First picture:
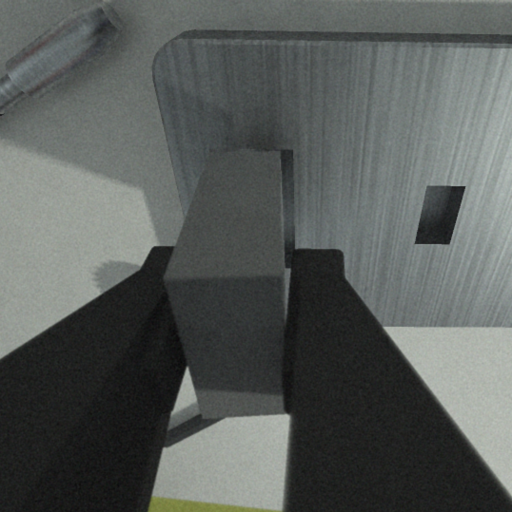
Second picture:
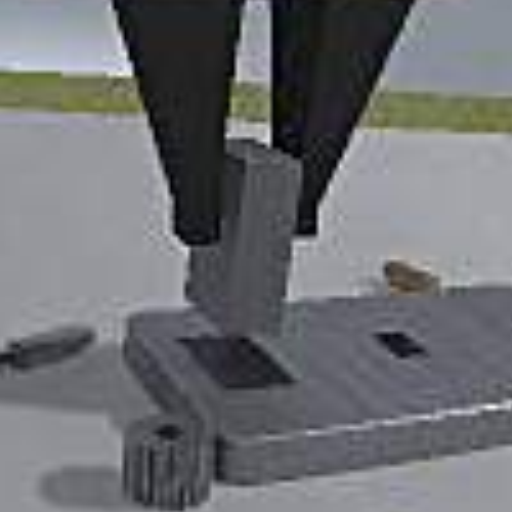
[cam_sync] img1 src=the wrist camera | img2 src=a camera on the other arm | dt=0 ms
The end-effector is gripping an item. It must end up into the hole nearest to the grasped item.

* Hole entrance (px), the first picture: (257, 214)
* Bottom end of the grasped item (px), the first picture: (251, 215)
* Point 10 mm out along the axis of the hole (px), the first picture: (253, 233)
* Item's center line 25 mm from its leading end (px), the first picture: (245, 270)
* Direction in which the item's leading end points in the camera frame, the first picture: [-0.07, -0.62, 0.78]
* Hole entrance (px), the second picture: (235, 360)
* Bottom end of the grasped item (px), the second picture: (230, 316)
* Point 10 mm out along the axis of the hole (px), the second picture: (237, 329)
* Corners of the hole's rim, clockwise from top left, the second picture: (176, 338), (245, 333), (299, 384), (224, 392)
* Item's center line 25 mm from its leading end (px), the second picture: (240, 234)
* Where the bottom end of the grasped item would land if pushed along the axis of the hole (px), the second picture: (227, 352)
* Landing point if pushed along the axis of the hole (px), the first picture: (255, 195)

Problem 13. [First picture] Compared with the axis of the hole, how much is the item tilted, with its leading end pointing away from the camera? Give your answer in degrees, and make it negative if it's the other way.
3

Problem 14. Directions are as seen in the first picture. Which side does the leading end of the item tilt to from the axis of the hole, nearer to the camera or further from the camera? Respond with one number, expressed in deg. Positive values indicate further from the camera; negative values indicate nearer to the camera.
3

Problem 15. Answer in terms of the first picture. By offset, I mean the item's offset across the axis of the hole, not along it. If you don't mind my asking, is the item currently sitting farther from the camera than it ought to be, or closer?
closer

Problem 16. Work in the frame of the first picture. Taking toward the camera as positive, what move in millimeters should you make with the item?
-6.4 mm

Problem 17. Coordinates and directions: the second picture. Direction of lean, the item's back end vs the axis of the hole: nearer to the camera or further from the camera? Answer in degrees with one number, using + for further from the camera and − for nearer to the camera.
3

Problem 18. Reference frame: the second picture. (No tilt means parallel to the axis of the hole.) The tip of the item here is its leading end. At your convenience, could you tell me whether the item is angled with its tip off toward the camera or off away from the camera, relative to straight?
Toward
